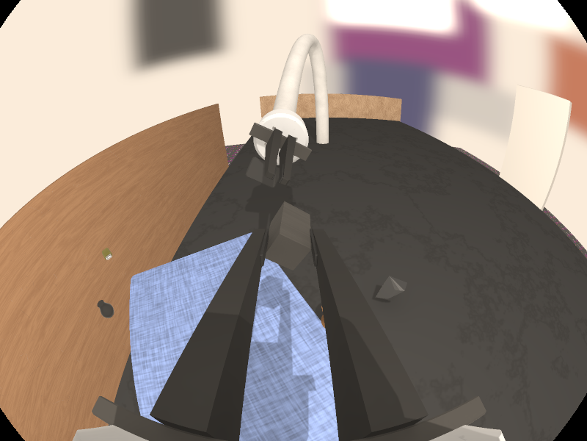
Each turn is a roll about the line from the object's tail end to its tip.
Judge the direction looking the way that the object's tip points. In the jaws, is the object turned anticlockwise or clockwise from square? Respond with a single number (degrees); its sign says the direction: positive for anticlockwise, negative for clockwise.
-30
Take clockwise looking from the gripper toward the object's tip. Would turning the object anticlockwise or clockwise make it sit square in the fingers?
Anticlockwise
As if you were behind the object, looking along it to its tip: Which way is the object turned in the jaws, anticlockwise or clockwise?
Clockwise
